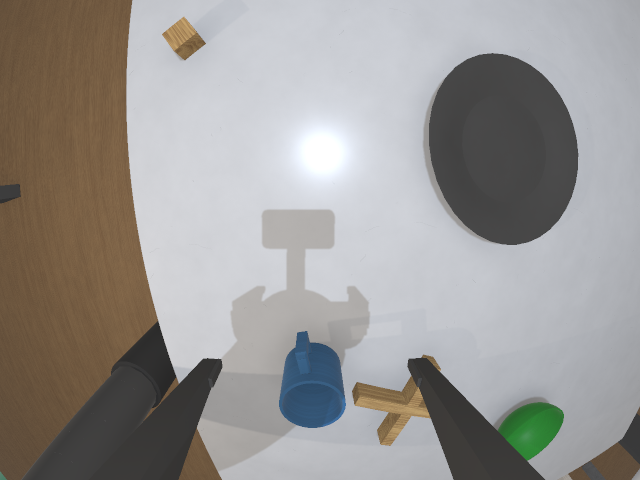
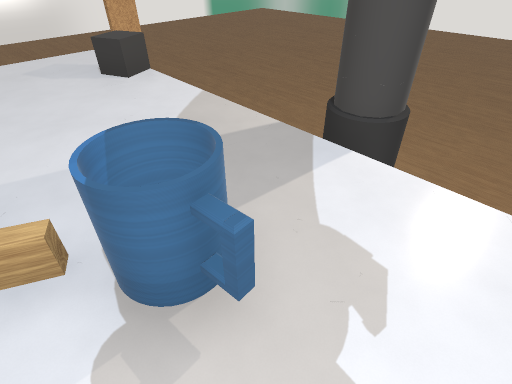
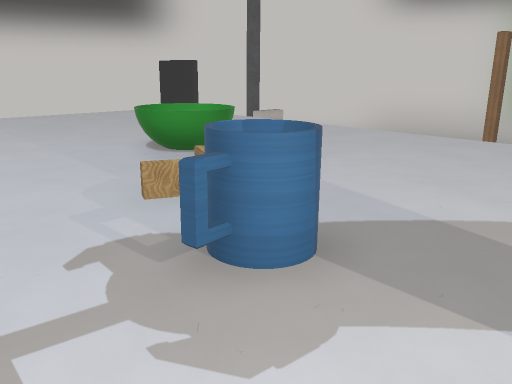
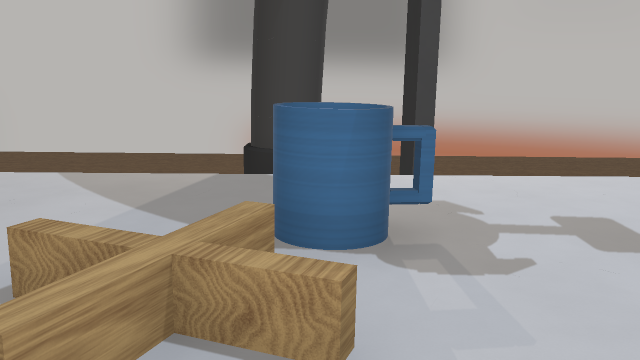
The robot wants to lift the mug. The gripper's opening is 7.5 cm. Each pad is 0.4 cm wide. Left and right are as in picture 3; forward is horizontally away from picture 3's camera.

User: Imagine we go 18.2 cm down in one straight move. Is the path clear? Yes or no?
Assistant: Yes
